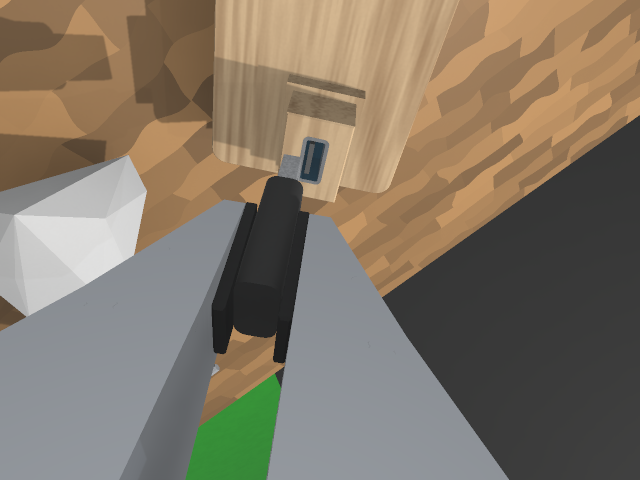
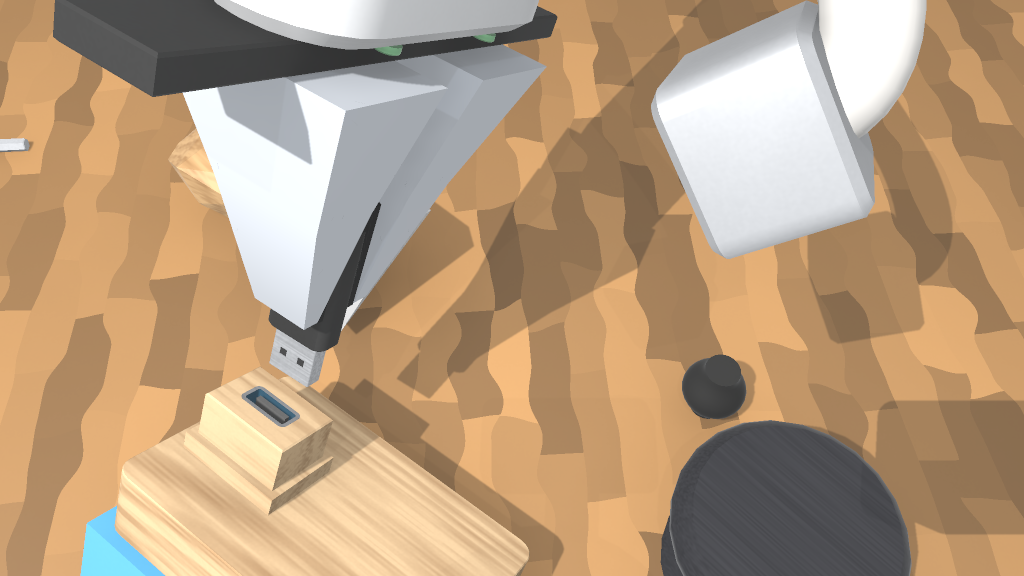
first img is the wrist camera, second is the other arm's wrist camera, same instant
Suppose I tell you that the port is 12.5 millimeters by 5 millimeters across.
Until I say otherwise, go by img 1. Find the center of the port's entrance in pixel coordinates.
(312, 161)
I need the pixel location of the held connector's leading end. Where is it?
(290, 174)
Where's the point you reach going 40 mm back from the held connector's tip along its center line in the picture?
(259, 299)
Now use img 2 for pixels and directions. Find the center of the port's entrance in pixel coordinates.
(270, 406)
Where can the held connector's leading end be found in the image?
(293, 372)
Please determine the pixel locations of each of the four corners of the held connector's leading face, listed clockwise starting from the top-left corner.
(268, 363), (281, 356), (318, 380), (306, 388)
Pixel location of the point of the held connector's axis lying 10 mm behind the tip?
(301, 338)
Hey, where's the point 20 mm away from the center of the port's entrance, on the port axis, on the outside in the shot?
(286, 341)
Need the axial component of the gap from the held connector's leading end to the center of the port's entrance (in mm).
9 mm
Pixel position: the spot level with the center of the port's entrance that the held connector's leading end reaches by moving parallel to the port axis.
(286, 399)
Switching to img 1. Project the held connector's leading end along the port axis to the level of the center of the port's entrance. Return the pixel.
(295, 155)
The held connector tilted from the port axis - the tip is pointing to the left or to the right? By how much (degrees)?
Right, 1°
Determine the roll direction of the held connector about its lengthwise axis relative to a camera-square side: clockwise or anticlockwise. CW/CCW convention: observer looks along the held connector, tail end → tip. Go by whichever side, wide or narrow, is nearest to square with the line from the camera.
Anticlockwise
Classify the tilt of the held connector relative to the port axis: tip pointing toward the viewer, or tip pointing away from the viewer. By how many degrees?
Toward, 2°
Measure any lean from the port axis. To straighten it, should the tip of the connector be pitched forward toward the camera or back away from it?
The tip should be pitched back away from the camera.
